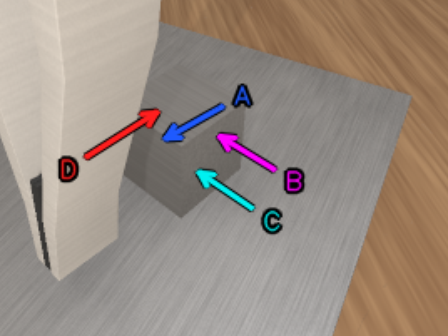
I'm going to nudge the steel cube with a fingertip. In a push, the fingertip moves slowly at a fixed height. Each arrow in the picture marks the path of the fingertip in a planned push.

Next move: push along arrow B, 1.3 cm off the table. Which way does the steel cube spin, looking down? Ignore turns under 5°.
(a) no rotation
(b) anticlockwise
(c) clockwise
b
